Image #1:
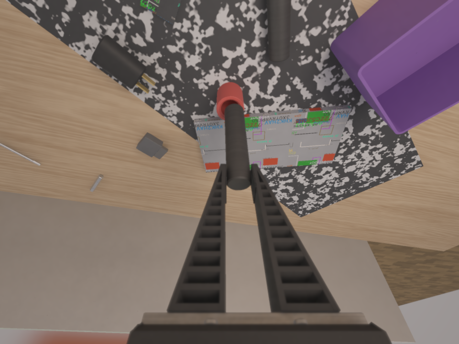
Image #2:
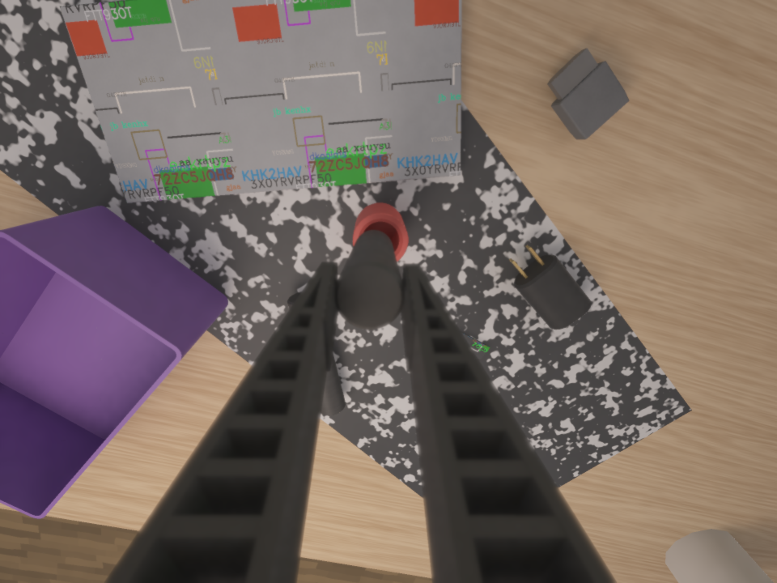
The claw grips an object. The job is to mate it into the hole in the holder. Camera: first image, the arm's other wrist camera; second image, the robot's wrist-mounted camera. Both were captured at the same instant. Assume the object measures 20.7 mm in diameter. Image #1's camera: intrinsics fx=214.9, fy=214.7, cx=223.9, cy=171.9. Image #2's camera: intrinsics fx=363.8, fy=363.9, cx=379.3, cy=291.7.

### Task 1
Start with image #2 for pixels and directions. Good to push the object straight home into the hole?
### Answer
Not yet. Tilt the object's tail end 8° further from the camera, pivoting on its tip. Move the object 4 mm to the right and 2 mm nearer to the camera. Then guide it straight in.
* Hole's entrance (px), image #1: (230, 109)
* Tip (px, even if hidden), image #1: (234, 111)
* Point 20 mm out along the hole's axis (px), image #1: (230, 119)
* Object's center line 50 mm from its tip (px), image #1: (236, 145)
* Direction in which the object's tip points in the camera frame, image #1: [-0.02, -0.81, 0.58]
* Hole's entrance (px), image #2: (380, 241)
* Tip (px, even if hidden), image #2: (373, 249)
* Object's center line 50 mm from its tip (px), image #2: (372, 267)
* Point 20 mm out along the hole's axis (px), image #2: (381, 251)
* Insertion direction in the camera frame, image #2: [-0.02, -0.39, 0.92]
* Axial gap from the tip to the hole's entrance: 7 mm
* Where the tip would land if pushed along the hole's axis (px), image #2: (373, 245)
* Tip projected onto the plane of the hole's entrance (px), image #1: (233, 107)

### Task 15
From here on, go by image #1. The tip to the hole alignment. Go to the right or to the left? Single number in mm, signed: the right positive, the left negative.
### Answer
-4

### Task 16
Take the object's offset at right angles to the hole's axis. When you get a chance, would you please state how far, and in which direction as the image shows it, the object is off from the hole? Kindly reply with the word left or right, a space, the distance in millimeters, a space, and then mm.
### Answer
right 4 mm
